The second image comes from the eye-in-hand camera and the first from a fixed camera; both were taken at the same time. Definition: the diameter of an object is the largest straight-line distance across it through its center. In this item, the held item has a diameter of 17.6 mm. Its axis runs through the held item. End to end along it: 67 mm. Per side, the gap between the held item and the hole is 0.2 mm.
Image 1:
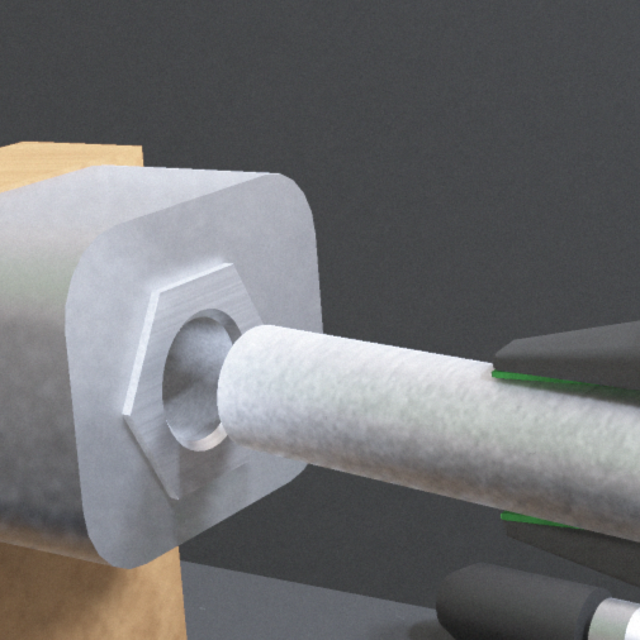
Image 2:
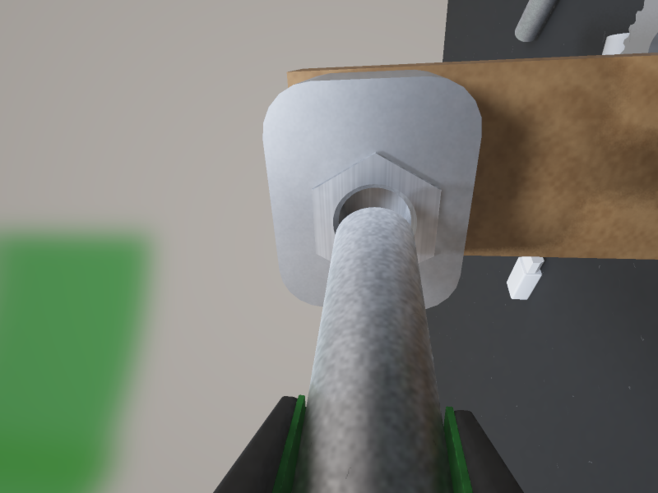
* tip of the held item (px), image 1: (260, 387)
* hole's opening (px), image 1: (206, 379)
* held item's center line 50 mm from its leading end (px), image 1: (564, 449)
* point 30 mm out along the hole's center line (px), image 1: (385, 403)
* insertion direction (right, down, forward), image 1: [-0.80, -0.03, 0.60]
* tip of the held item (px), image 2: (374, 241)
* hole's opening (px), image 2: (374, 224)
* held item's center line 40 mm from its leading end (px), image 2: (372, 412)
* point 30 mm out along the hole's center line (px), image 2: (372, 296)
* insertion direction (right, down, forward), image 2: [0.12, -0.47, 0.87]
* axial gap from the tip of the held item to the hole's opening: 9.5 mm
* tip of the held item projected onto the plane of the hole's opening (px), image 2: (374, 224)
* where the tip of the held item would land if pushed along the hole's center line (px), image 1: (206, 379)
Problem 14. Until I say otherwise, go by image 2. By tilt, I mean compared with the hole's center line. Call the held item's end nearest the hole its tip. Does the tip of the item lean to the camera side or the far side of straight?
It leans to the camera side, by 7.2°.
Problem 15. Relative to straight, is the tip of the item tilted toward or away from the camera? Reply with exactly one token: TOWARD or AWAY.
TOWARD
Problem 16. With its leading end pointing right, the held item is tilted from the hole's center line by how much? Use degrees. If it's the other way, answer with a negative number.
-0.5
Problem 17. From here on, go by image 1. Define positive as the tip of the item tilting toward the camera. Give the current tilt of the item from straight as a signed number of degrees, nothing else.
-6.5
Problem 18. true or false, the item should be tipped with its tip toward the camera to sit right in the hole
true
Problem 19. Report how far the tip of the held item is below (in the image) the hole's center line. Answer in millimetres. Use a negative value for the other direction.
0.0
